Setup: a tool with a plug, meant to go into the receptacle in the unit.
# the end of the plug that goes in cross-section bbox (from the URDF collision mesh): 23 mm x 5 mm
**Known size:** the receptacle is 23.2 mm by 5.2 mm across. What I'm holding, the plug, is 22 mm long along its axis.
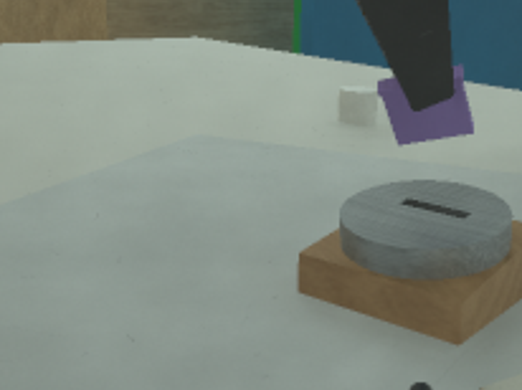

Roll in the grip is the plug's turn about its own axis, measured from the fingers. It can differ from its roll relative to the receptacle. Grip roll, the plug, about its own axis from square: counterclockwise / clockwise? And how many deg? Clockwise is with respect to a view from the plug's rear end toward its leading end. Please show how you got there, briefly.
Across its leading end, its midline runs from (398, 140) to (473, 128)
Square in the fingers, that would run from (400, 149) to (471, 120)
So it's rolled about 20° clockwise
So: clockwise, 20°
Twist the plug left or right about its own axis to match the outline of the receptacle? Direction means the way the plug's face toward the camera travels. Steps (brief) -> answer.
Across its leading end, its midline runs from (398, 140) to (473, 128)
Matched to the receptacle, that would run from (403, 129) to (470, 140)
So it's rolled about 26° right
So: left
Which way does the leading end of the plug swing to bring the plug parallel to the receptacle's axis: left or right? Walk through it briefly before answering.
Leading end at (435, 134)
10 mm back along its center line: (428, 109)
If it were straight, that would be at (436, 102)
The difference has a component of 7.6 px left
At about 3.41 px/mm, that's 7.6 / 3.41 = 2.2 mm
Its rear end leans asin(2.2 / 10) = 13° that way, so its leading end points right
So: left
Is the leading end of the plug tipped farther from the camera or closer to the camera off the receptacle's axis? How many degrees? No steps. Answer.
farther, 24°
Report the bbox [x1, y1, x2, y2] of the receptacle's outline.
[399, 198, 472, 218]
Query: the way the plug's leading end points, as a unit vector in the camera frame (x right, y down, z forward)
[0.29, 0.67, 0.68]
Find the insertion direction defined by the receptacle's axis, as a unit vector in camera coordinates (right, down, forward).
[0.03, 0.92, 0.39]
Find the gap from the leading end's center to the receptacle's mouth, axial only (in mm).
24.1 mm
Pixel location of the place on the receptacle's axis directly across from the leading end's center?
(436, 134)
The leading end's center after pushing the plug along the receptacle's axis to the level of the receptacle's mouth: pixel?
(434, 208)
